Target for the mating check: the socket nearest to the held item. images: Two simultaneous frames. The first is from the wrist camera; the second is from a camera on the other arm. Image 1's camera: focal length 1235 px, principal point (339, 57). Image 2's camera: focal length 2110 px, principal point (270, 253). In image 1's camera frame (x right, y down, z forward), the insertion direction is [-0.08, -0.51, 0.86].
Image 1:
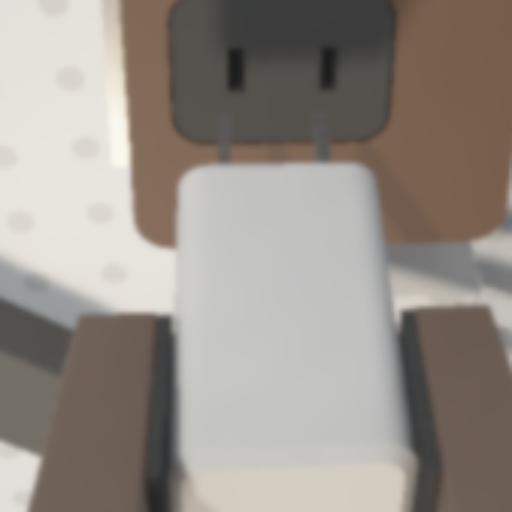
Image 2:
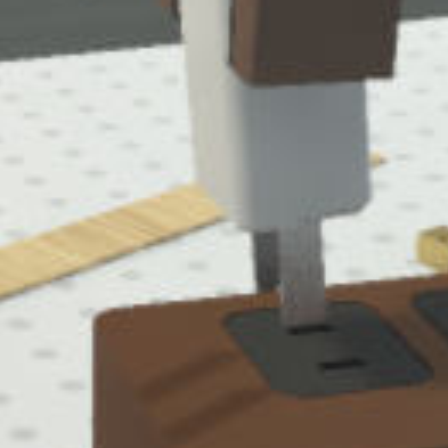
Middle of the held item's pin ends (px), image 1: (272, 128)
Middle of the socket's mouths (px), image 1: (282, 69)
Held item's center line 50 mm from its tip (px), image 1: (288, 444)
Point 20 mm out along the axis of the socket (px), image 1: (289, 154)
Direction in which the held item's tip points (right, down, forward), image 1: [-0.08, -0.60, 0.79]
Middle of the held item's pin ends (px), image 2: (290, 305)
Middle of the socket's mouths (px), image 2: (325, 346)
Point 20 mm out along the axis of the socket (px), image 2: (332, 221)
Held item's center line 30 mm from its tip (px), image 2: (277, 114)
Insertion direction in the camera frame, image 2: [-0.04, 0.92, 0.38]
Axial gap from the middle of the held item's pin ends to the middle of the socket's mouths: 6.6 mm
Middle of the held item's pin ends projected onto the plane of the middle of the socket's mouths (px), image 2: (288, 346)
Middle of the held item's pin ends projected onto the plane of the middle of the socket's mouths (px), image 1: (270, 102)
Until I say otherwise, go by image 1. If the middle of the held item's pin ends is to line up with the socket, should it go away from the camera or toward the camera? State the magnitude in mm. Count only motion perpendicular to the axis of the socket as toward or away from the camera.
Toward, 5.1 mm
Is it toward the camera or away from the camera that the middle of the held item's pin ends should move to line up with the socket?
Toward
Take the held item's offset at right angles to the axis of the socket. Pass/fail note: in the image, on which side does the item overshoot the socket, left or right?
Left
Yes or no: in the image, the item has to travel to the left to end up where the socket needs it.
No
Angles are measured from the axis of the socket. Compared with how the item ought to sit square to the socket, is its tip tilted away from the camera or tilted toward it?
Toward it
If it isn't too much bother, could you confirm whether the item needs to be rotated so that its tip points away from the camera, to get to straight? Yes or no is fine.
Yes
